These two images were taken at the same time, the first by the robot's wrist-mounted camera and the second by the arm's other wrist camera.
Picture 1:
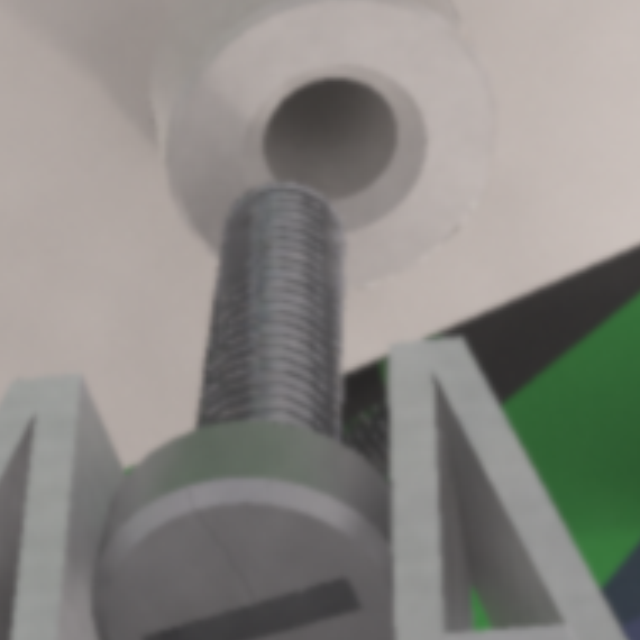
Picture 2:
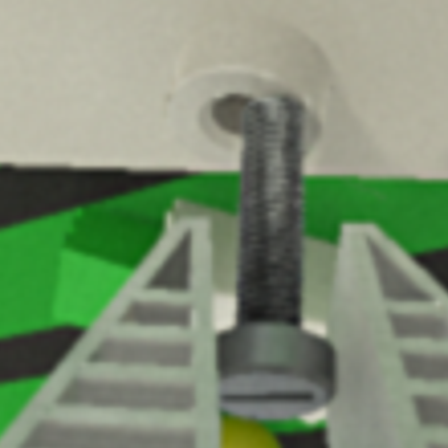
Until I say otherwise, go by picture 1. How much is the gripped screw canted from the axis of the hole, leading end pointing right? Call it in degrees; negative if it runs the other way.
9.4

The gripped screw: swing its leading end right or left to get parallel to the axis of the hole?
Left

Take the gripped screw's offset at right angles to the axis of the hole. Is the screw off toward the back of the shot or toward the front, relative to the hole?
Toward the back

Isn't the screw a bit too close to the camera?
No

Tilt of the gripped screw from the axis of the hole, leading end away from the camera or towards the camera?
Away

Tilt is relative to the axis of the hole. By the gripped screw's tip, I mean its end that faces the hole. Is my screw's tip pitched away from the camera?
Yes.
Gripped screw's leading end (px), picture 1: (284, 236)
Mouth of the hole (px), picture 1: (334, 152)
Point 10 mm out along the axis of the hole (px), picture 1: (373, 260)
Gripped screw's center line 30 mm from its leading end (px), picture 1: (250, 622)
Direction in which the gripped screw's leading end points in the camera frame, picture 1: [0.05, -0.56, 0.83]
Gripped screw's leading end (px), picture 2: (273, 112)
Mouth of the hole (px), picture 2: (240, 124)
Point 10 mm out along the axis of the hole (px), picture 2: (219, 201)
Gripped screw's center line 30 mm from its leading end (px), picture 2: (266, 397)
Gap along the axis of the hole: 0.7 mm
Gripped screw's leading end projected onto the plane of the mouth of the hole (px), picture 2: (274, 106)
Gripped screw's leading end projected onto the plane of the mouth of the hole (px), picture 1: (282, 228)
